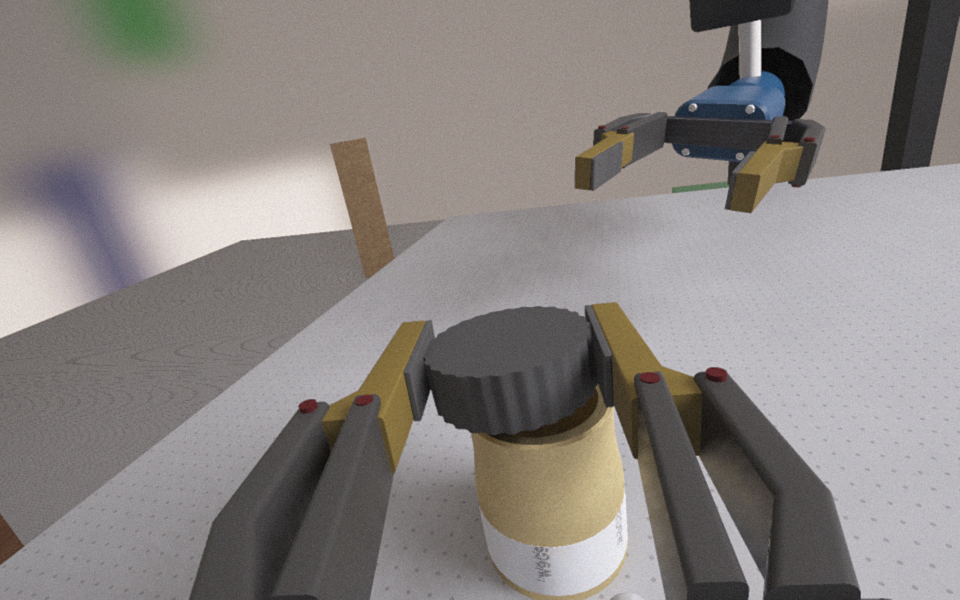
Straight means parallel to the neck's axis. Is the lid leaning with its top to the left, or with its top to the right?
Top to the left
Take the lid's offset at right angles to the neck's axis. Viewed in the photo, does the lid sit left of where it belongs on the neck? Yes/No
Yes
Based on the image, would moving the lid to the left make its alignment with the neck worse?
Yes
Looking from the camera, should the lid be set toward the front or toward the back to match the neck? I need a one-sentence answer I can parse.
It should be set toward the front.
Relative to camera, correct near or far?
Near
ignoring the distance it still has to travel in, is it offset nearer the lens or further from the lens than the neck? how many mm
further from the lens, 3 mm
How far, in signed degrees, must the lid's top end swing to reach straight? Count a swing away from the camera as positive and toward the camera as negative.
-5°
